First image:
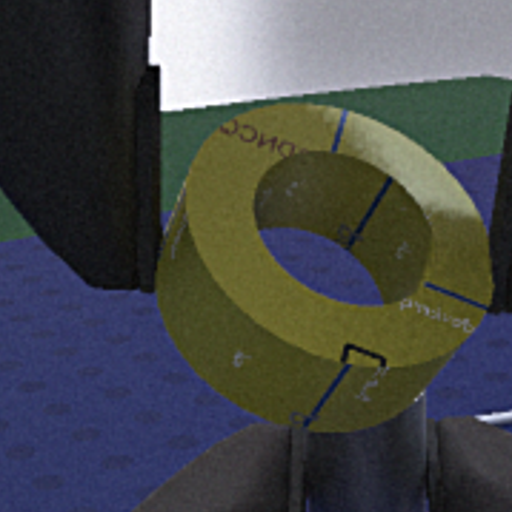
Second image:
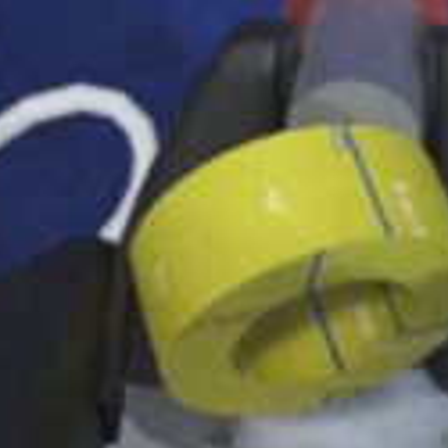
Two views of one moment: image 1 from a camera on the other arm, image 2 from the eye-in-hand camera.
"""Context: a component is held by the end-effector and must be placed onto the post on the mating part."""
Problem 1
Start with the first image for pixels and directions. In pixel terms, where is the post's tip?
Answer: (362, 379)
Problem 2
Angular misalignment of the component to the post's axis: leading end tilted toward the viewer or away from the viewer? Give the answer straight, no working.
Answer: Away
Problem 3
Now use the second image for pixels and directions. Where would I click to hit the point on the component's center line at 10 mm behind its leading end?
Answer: (312, 299)
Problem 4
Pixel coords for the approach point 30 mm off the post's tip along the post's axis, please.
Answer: (334, 295)
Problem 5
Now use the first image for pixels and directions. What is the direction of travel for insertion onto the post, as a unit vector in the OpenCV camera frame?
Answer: [0.00, 0.88, 0.48]
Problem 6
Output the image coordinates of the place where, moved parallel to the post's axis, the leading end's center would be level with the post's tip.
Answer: (308, 394)
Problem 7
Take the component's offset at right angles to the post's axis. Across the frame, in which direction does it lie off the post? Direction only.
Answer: left
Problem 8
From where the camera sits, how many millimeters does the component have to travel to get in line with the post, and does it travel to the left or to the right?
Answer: 6.9 mm, to the right
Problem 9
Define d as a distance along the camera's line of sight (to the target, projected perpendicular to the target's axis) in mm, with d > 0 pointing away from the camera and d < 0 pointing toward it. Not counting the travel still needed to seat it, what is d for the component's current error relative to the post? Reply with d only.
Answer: -2.7
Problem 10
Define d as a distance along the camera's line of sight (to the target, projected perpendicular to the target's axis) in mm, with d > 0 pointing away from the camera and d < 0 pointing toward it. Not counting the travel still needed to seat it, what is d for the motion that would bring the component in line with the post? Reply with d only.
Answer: 2.7
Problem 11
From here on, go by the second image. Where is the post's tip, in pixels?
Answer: (353, 140)
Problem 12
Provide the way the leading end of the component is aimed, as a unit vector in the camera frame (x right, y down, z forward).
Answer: [-0.33, -0.73, 0.60]
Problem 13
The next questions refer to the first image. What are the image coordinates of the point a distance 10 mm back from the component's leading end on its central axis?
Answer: (332, 249)
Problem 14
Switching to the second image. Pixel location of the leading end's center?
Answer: (284, 225)
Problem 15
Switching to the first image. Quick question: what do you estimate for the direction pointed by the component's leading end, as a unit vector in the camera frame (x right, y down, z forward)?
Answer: [-0.40, 0.58, 0.71]
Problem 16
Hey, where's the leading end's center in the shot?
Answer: (302, 298)
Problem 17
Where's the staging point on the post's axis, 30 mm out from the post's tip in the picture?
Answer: (356, 161)
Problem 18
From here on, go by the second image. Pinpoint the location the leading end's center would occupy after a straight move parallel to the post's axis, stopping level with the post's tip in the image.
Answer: (296, 159)
